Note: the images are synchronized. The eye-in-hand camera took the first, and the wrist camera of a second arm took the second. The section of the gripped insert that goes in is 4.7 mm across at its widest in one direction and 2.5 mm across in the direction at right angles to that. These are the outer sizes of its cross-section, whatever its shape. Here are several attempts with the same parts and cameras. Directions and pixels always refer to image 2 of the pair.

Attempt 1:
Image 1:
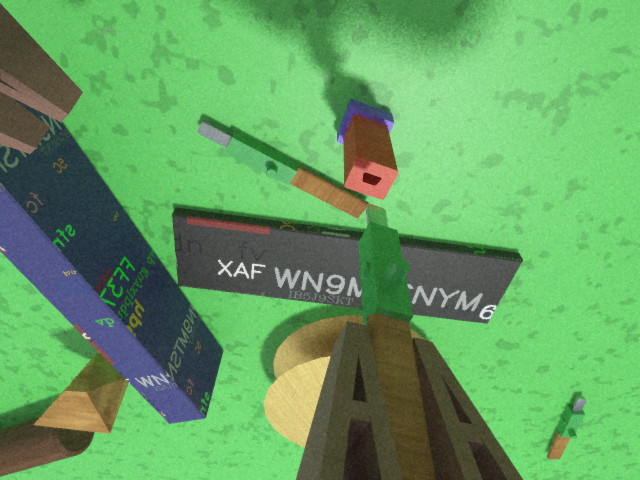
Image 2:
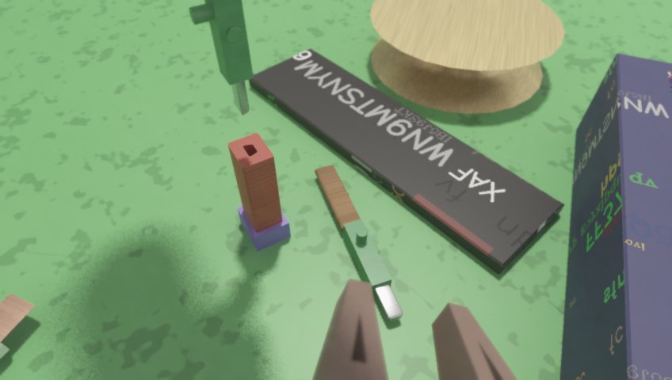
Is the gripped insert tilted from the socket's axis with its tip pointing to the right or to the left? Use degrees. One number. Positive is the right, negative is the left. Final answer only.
-0.1

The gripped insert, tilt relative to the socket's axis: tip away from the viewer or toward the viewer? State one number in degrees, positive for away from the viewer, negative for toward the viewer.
0.1

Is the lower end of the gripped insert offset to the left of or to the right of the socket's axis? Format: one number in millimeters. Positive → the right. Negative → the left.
0.0
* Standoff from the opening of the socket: 13.8 mm

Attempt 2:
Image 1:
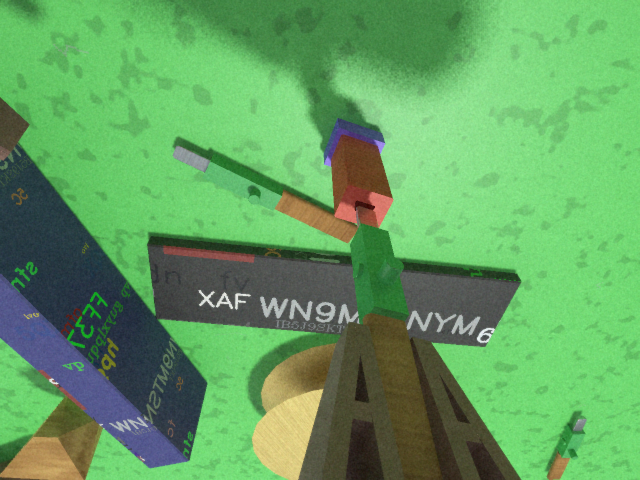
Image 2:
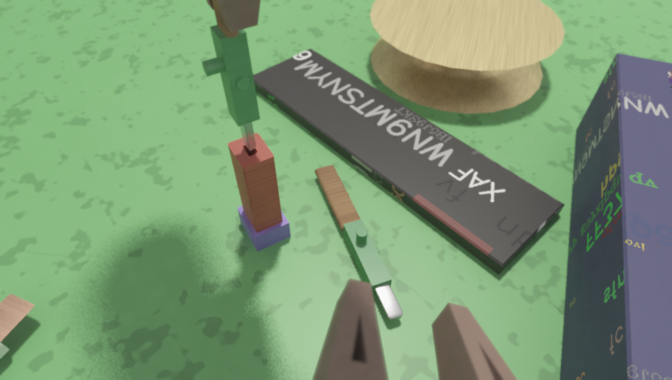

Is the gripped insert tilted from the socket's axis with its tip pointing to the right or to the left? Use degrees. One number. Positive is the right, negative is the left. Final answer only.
0.3

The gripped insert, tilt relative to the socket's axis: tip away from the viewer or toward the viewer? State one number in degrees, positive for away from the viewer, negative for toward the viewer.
-0.1

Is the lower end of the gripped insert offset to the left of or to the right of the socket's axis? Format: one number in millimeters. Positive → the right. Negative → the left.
0.2
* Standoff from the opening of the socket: 1.2 mm

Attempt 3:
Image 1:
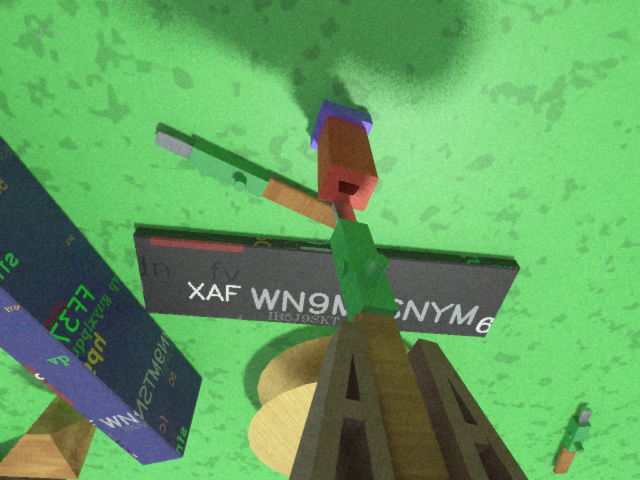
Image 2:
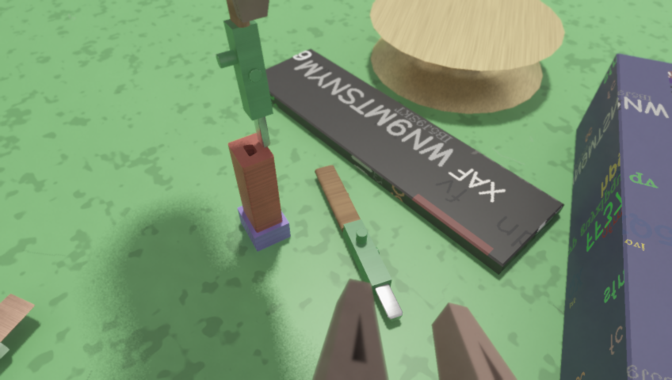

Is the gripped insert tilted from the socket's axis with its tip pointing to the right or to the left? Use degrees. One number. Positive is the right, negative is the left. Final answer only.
2.2

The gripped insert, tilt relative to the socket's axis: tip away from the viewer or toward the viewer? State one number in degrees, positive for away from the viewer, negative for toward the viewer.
-6.8

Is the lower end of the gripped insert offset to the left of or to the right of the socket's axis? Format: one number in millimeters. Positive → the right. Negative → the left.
4.2
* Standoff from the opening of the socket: 0.4 mm

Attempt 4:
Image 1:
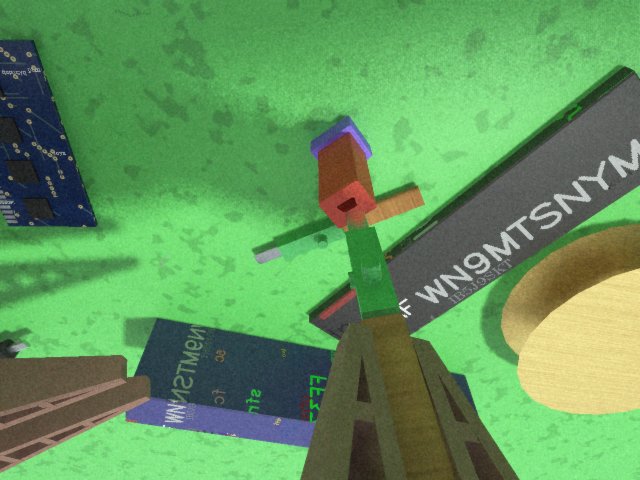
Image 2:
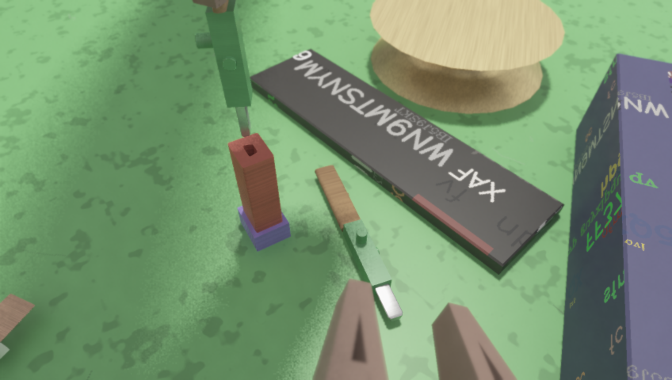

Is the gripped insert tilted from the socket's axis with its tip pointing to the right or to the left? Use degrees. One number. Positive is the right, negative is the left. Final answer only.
0.6

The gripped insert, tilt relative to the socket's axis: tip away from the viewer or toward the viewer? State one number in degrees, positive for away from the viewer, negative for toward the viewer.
-3.6

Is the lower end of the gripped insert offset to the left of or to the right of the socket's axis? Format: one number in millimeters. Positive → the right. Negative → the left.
-0.1
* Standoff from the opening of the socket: 5.0 mm

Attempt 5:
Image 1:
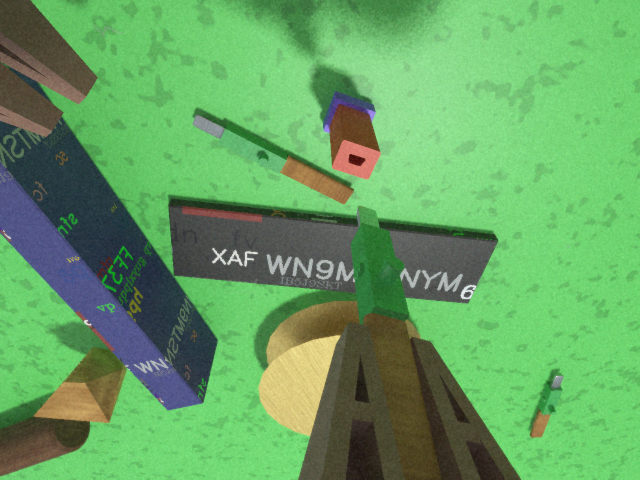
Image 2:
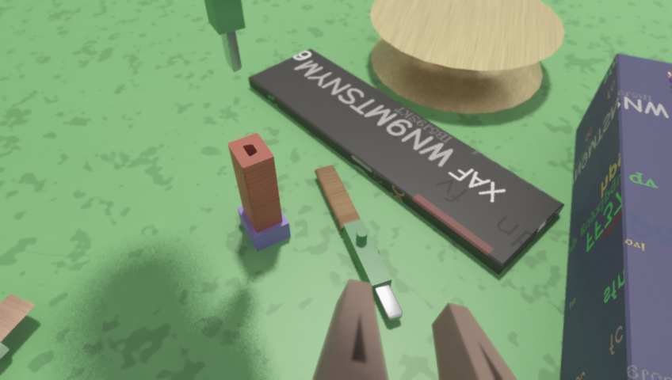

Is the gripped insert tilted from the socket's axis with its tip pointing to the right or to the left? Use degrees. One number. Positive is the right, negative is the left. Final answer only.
0.0

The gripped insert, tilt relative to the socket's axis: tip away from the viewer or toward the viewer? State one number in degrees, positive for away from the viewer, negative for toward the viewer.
0.0

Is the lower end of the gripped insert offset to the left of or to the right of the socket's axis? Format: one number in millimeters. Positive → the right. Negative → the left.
0.0
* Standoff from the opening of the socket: 26.5 mm

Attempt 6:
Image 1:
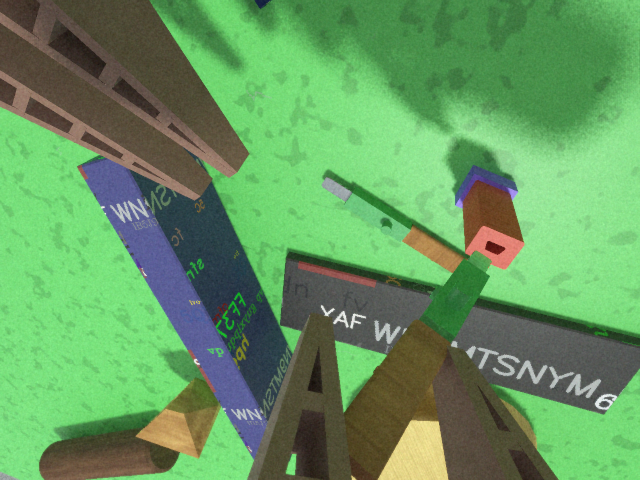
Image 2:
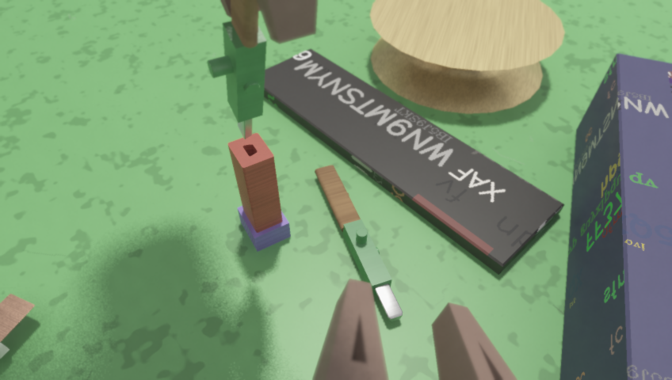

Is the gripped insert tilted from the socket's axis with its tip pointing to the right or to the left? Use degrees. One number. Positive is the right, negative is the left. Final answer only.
-5.5

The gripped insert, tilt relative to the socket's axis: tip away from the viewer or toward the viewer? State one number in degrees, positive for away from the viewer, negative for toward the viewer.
18.8
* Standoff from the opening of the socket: 11.3 mm
